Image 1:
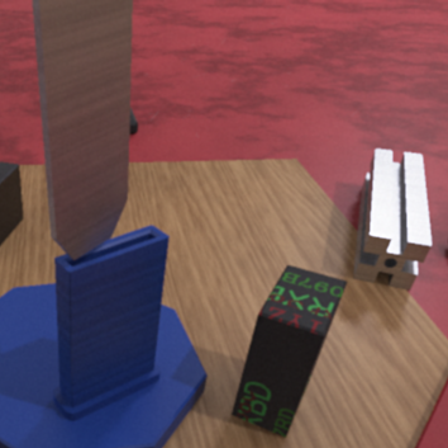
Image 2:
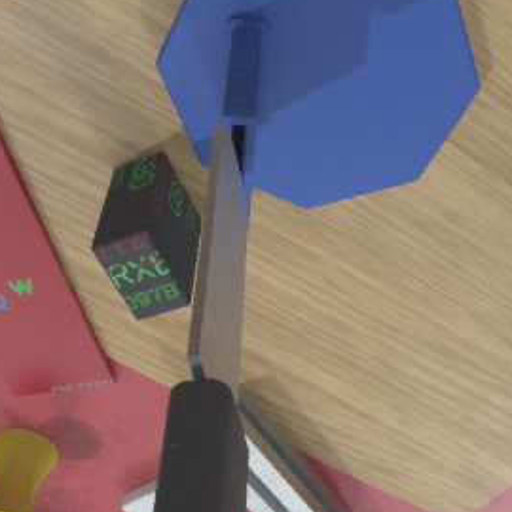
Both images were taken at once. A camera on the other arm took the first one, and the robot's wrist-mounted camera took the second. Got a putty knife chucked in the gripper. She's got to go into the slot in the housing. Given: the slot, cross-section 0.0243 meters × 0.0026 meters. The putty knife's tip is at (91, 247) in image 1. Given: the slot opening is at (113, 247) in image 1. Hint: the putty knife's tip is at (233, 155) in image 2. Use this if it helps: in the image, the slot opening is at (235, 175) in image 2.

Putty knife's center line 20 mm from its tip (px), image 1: (90, 164)
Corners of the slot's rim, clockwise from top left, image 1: (66, 259), (150, 230), (157, 235), (72, 264)
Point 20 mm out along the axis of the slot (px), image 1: (116, 166)
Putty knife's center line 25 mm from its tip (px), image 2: (228, 222)
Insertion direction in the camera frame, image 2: [0.11, -0.60, 0.79]
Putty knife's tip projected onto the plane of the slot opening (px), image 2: (234, 149)
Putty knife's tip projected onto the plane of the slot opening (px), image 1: (91, 256)

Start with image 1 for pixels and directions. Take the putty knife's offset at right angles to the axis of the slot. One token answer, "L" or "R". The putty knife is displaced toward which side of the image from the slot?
L

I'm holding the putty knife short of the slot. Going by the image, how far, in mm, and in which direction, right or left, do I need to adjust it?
5.0 mm, right

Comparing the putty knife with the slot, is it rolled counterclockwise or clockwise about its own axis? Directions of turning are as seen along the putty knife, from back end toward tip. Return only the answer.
Counterclockwise

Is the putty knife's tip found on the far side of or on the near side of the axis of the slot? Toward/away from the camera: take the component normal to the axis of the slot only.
Near side

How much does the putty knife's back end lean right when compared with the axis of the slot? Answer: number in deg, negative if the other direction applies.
-1.7

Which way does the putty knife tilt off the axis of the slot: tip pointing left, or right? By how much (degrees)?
1.7° right
